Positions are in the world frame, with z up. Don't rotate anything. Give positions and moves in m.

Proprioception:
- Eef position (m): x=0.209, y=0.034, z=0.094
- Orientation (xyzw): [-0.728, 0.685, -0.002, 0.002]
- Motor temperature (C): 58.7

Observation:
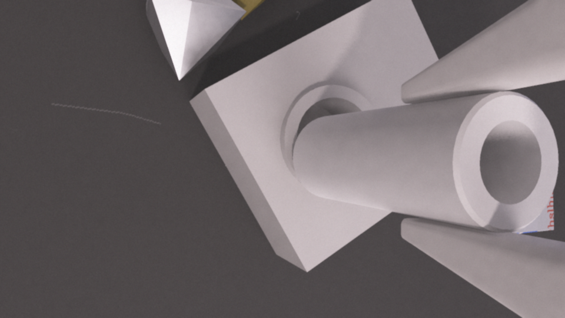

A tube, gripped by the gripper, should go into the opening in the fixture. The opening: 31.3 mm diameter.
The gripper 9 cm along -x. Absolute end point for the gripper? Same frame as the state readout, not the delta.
x=0.119, y=0.034, z=0.094
